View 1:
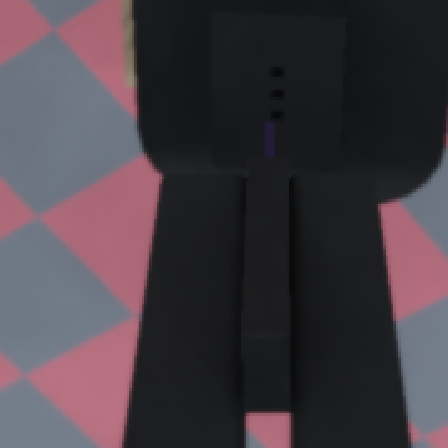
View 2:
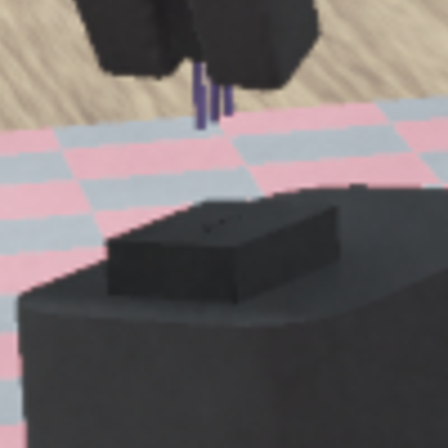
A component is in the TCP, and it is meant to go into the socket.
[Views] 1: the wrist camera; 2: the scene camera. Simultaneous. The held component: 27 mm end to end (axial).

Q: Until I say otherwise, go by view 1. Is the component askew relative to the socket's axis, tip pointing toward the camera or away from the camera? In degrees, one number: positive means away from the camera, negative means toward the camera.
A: -3
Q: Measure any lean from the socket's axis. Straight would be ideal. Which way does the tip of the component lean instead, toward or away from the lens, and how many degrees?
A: Toward the lens, 3°
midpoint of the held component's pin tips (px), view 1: (269, 147)
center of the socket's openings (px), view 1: (276, 94)
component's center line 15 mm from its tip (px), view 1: (267, 260)
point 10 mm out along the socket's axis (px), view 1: (269, 153)
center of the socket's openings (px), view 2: (221, 222)
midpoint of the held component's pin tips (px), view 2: (214, 121)
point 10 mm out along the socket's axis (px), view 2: (214, 110)
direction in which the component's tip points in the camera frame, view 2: [0.04, 0.97, 0.24]
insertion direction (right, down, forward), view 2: [0.07, 0.98, 0.16]
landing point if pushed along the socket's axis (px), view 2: (220, 222)
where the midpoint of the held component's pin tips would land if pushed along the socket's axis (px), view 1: (276, 94)
